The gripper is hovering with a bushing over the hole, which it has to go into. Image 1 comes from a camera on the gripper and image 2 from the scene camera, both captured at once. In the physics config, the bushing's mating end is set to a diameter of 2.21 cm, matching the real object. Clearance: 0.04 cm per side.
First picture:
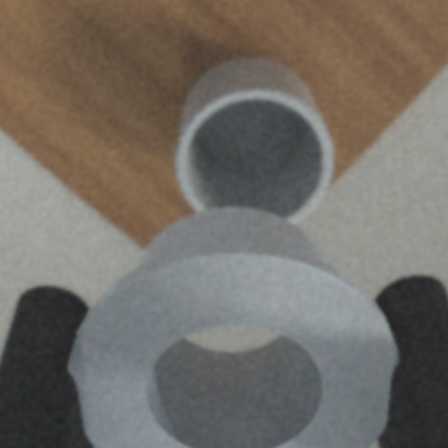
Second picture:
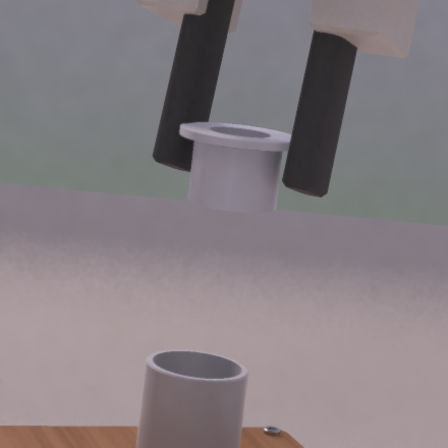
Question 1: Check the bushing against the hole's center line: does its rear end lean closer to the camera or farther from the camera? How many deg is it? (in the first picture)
0°

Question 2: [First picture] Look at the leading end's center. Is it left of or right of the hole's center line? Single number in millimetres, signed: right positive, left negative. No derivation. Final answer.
-4.4

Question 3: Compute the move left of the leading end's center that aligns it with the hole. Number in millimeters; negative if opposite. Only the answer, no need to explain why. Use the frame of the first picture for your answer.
-4.4

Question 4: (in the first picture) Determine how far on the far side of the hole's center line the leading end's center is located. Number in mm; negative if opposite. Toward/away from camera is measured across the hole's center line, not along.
-0.5
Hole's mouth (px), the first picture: (255, 164)
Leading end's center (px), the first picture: (231, 295)
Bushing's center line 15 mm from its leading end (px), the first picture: (234, 375)
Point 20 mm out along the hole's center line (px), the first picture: (261, 214)
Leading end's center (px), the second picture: (231, 203)
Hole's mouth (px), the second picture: (197, 364)
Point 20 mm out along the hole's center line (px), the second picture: (206, 287)
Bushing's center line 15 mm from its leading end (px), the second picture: (238, 144)
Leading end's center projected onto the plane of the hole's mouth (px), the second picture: (212, 368)
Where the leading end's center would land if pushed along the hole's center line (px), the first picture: (228, 164)
